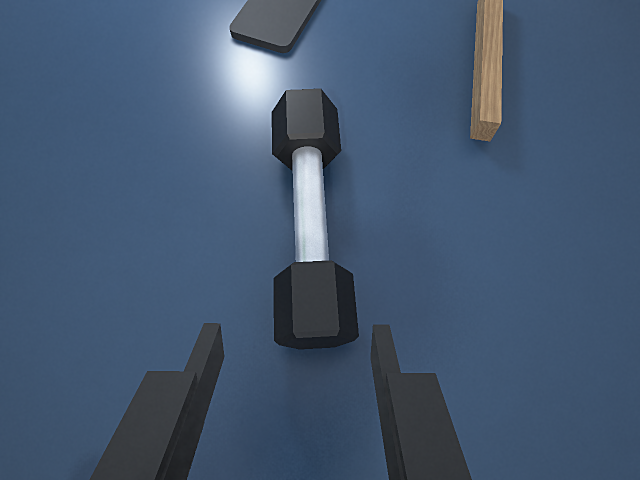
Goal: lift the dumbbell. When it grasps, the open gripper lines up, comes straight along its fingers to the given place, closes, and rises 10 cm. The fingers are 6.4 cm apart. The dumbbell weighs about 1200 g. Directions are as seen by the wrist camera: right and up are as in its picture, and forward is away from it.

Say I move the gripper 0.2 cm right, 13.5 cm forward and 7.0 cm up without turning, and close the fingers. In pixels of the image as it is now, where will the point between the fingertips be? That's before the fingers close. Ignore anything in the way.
[309, 205]

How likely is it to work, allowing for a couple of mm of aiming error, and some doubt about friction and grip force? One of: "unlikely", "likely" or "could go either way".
likely

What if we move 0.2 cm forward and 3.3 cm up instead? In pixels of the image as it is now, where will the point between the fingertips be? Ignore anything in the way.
[297, 263]

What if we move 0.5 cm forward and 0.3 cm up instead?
[297, 330]
